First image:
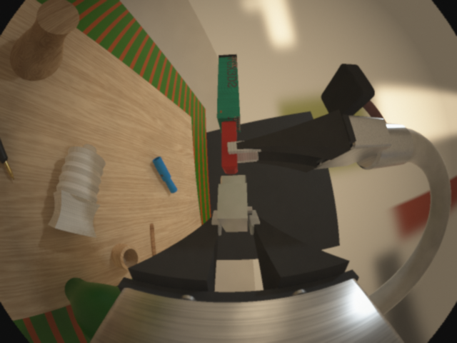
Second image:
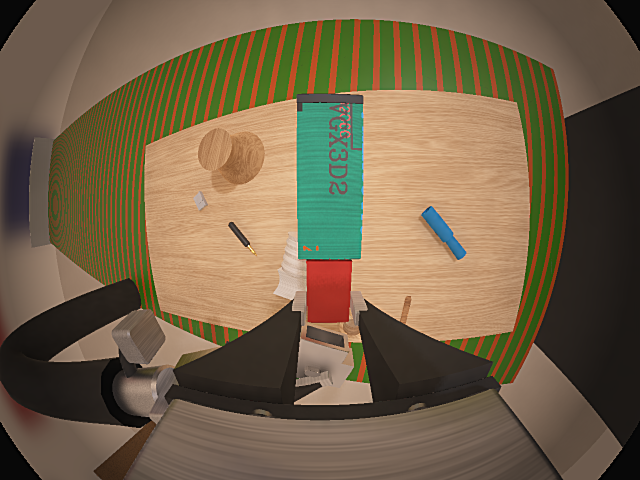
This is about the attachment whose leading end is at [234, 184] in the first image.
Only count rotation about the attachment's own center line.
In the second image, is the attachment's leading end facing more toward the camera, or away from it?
toward
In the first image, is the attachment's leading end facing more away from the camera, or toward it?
away
